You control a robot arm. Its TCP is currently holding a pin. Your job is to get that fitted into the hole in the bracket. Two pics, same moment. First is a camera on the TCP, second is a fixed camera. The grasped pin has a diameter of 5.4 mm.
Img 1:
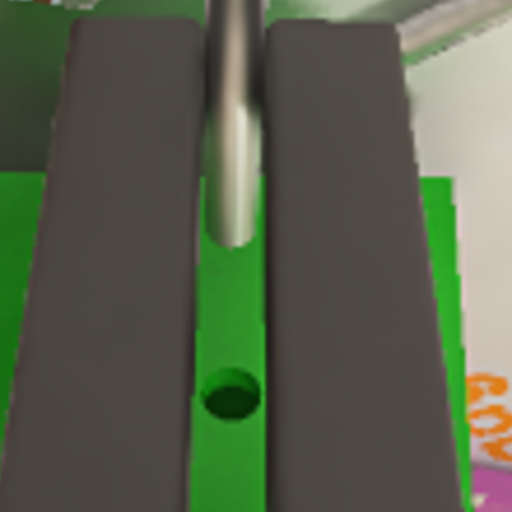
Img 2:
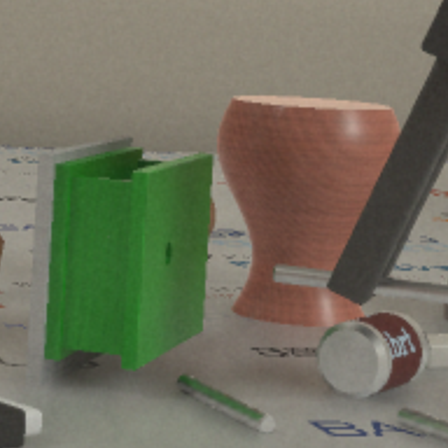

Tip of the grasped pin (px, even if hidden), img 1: [230, 229]
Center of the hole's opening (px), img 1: [231, 394]
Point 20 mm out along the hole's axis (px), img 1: [231, 310]
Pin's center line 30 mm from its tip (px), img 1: [234, 46]
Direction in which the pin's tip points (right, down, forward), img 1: [-0.02, 0.61, 0.79]
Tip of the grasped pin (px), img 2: [274, 272]
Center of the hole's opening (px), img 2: [168, 253]
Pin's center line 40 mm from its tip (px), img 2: [410, 289]
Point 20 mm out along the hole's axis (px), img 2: [233, 260]
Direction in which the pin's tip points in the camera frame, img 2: [-0.91, -0.08, 0.40]
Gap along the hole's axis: 32.7 mm
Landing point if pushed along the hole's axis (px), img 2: [168, 261]
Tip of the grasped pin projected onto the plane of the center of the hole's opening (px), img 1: [230, 376]

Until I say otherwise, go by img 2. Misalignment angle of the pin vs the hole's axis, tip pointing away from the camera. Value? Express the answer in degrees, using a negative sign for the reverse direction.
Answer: 1
